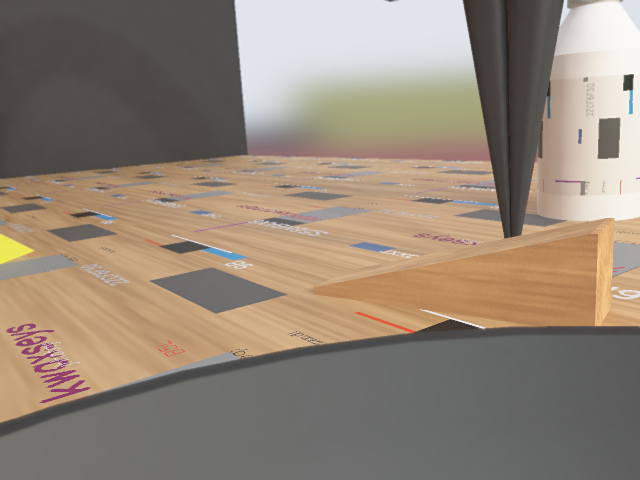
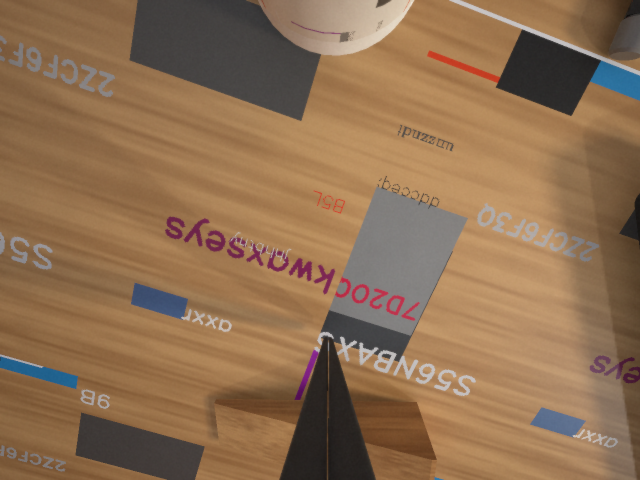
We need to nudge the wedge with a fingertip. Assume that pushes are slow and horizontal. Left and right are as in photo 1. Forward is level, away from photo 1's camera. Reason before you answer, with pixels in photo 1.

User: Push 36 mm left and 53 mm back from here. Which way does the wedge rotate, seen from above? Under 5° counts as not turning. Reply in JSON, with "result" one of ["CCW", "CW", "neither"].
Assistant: Center of mass: (487, 276)
Path: (512, 252) to (455, 293)
Looking along the push, its line passes 8 mm right of the center of mass.
Pushing on the right turns it counterclockwise.
Answer: {"result": "CCW"}
